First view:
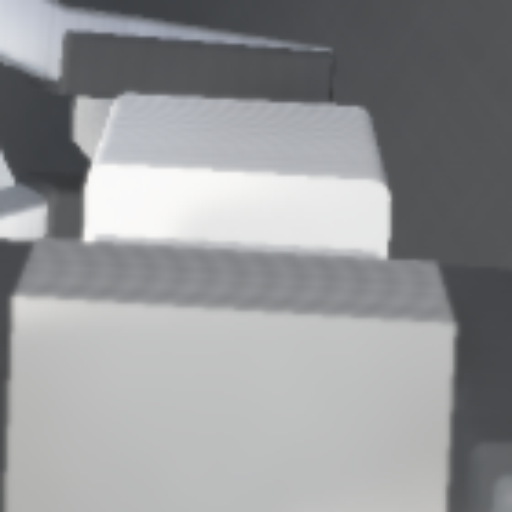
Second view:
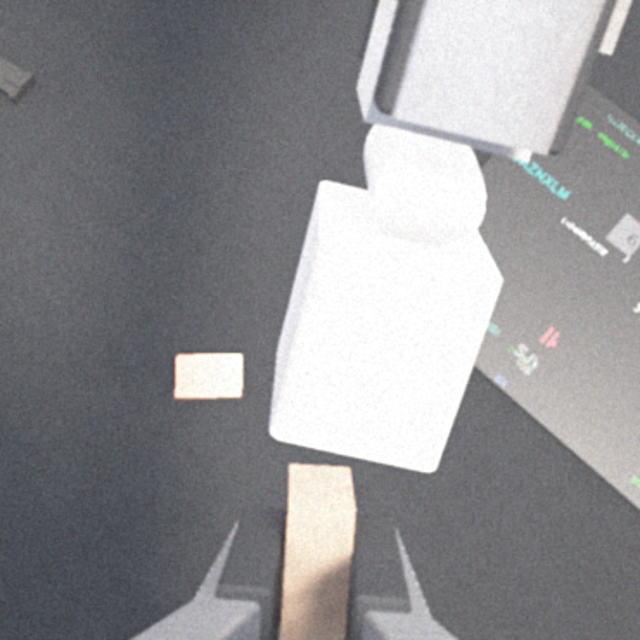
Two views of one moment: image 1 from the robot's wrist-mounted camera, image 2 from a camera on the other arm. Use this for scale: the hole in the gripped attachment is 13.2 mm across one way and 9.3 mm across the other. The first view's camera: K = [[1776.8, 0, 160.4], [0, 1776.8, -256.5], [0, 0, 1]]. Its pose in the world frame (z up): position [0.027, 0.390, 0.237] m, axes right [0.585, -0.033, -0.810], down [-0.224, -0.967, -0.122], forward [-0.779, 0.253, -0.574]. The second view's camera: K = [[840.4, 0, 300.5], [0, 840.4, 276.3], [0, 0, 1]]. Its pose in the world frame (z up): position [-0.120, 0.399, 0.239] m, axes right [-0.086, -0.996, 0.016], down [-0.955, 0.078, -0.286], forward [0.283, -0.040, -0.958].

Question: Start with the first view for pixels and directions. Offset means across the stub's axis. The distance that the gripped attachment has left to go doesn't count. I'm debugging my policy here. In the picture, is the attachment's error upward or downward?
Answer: Downward
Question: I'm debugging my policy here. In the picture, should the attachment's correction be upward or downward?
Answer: Upward
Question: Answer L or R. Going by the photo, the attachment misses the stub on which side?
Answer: L
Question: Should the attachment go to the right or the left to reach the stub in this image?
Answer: The right
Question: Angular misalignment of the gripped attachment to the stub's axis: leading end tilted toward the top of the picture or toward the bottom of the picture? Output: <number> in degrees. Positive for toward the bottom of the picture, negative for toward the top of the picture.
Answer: -9
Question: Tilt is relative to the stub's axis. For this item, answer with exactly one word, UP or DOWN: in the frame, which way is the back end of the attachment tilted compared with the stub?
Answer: DOWN
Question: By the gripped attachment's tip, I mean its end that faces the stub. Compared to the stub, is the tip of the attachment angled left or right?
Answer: Right.
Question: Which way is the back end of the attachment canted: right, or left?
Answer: It's canted left.
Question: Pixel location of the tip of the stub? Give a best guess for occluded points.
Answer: [261, 162]
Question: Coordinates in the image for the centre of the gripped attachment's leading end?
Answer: [237, 205]
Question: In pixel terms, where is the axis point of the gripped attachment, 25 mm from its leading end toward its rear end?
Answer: [233, 300]
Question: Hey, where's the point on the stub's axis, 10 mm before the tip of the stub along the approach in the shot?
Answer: [281, 173]
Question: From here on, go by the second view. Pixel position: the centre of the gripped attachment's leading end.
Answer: [349, 403]
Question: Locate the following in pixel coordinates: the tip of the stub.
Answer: [320, 485]
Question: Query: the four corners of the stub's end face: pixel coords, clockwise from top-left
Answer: [290, 464], [349, 467], [355, 509], [289, 505]
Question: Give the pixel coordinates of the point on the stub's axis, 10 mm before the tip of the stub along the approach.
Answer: [325, 415]
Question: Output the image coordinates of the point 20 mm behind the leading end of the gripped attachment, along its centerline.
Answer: [393, 259]
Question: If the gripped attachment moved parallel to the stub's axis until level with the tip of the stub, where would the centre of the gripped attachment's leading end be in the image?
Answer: [342, 503]
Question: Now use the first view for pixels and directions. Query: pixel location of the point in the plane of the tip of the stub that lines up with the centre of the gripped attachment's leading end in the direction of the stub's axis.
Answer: [214, 187]
